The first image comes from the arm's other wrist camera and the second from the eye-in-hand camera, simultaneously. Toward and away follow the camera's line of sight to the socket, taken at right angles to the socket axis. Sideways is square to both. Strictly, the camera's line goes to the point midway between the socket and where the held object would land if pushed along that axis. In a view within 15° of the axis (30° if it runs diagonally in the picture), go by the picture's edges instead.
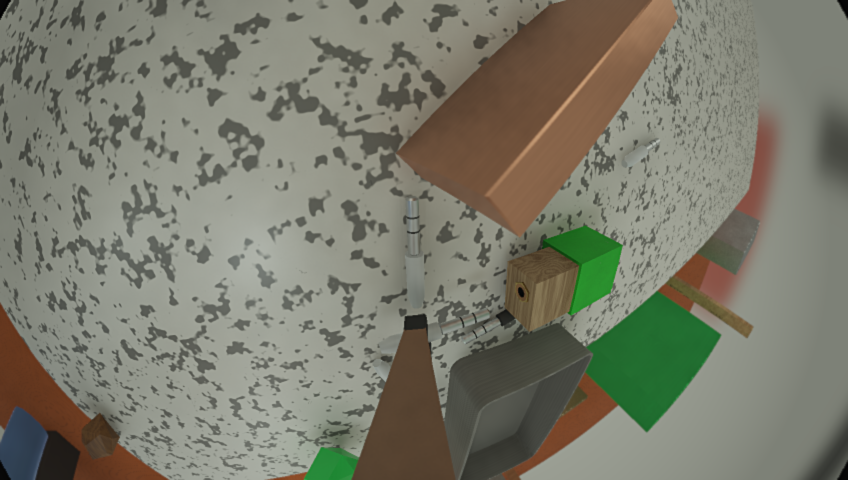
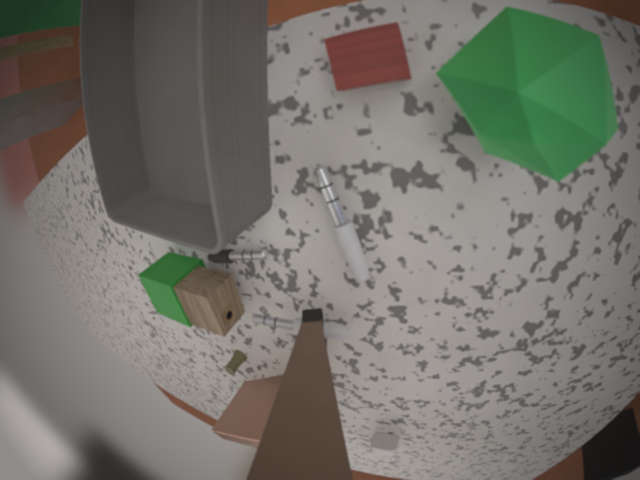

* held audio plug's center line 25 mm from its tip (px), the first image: (447, 327)

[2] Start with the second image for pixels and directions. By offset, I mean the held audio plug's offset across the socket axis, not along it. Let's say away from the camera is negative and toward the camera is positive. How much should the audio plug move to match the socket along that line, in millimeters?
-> -4.4 mm

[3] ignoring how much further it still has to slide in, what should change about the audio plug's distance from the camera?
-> make it farther
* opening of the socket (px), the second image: (229, 315)
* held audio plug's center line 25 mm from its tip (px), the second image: (288, 324)
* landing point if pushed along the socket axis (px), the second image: (226, 310)
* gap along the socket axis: 22.8 mm
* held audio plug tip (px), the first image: (488, 312)
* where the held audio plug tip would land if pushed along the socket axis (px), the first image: (520, 299)
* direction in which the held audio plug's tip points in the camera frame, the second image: [-0.94, -0.03, 0.33]
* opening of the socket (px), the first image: (521, 292)
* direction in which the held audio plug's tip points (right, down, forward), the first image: [0.94, -0.25, 0.22]

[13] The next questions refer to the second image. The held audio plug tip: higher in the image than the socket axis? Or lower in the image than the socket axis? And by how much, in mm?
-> 2.9 mm higher
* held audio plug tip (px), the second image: (253, 318)

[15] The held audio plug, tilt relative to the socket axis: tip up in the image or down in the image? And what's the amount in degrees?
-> 4° down

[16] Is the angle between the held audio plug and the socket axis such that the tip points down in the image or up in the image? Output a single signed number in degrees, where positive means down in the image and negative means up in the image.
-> 4

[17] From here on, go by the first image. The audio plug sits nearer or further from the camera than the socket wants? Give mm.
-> Further, 3.5 mm.

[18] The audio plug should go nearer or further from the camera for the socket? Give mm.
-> Nearer, 3.5 mm.

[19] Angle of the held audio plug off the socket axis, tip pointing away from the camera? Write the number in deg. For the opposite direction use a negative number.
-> -4
